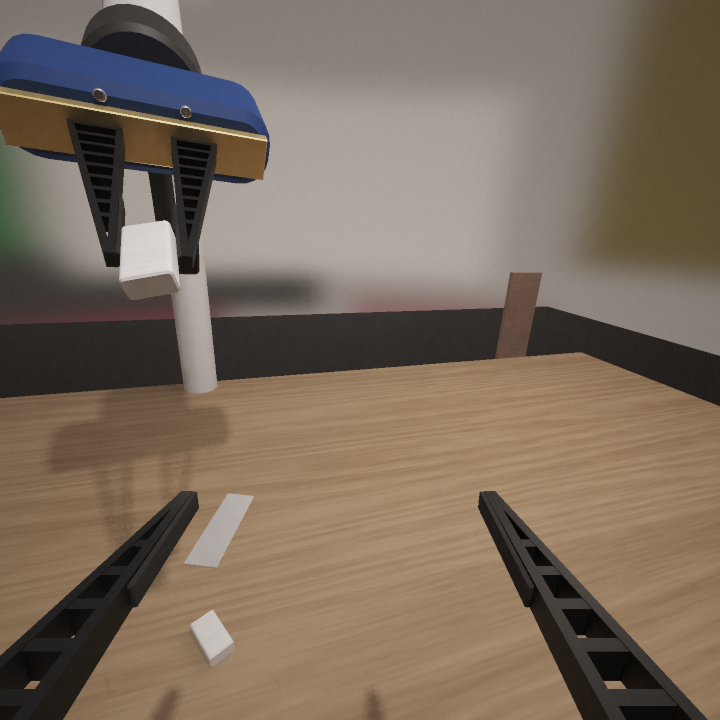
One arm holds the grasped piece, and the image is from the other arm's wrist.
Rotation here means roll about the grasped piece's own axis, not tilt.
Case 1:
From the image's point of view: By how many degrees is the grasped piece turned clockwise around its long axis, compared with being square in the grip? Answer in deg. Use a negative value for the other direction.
-16
